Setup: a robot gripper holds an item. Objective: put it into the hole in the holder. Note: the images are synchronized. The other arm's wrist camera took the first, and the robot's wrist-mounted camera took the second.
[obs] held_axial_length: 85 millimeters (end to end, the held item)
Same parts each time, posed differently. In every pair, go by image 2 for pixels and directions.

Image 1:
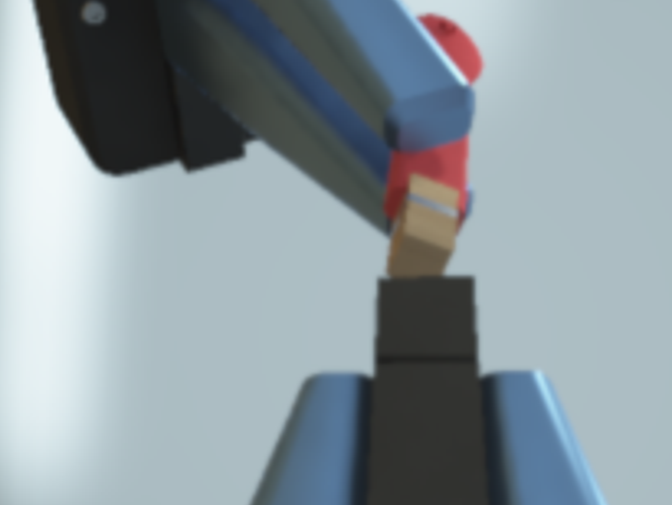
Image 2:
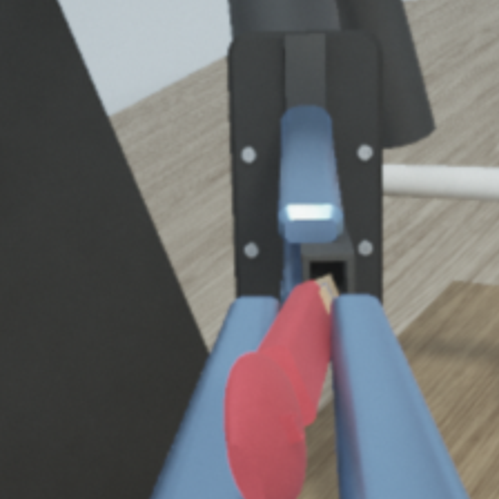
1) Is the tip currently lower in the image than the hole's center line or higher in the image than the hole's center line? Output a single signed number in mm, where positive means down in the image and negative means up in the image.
+1
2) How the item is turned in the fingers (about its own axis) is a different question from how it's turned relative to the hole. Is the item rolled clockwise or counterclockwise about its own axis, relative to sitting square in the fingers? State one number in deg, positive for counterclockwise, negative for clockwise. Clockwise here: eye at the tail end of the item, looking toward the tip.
+22
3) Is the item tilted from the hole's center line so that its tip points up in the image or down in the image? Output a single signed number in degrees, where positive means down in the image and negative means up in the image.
+3
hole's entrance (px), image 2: (328, 279)

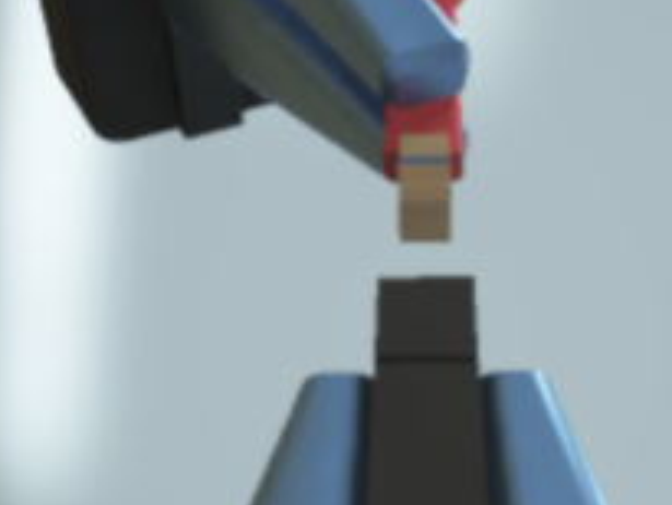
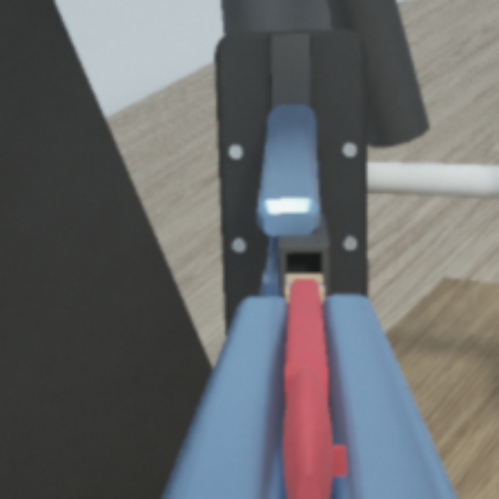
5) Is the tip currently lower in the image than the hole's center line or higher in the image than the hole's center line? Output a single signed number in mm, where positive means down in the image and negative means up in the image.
0
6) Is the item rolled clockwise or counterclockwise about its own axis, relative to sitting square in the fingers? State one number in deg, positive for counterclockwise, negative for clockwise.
0
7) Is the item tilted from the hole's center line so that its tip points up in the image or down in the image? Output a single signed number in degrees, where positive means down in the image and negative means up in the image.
0
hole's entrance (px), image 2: (304, 270)

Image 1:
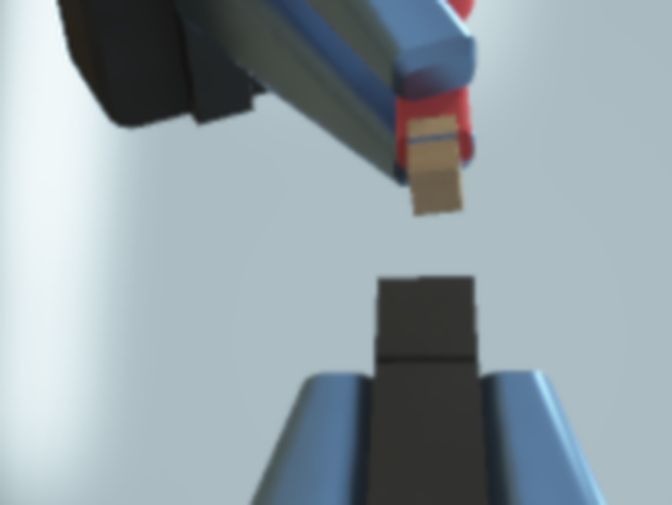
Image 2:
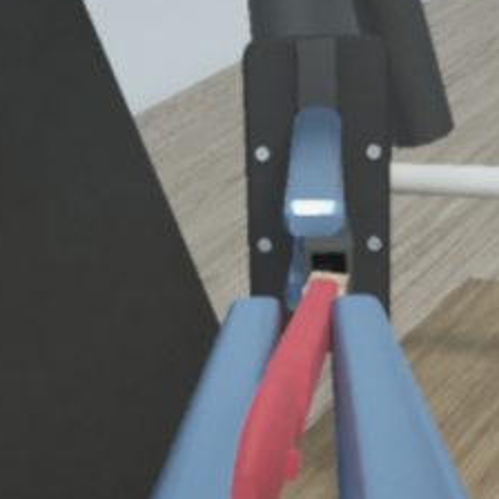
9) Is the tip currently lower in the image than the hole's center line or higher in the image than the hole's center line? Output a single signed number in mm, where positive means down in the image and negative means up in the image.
-1
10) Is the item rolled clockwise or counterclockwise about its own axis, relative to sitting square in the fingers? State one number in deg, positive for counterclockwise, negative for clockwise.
-6
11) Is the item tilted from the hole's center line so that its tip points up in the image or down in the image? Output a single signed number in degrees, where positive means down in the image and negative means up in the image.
0
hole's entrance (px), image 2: (328, 270)

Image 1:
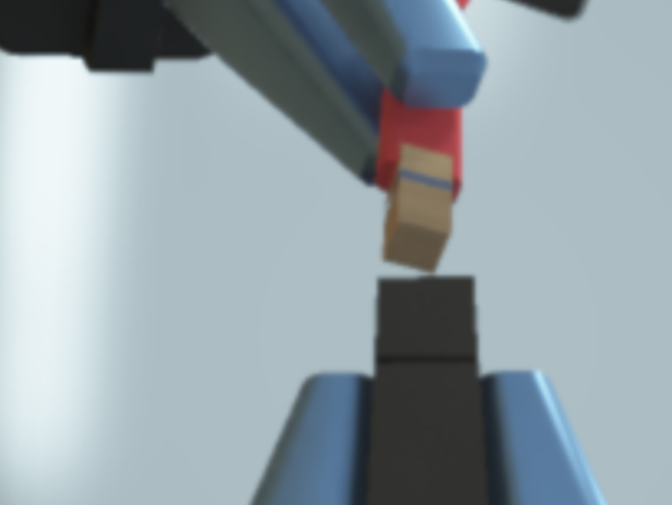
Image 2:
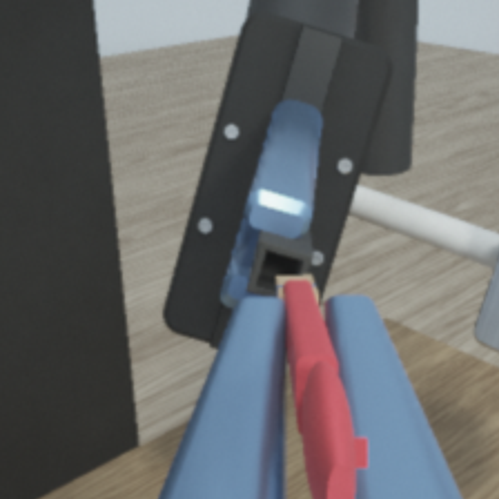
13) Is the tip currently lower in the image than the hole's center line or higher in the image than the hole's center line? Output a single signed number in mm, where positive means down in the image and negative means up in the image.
+2
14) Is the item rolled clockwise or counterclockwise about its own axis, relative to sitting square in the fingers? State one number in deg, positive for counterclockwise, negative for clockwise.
0
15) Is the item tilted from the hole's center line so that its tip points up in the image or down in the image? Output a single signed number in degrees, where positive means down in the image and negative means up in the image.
+1
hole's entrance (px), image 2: (279, 274)
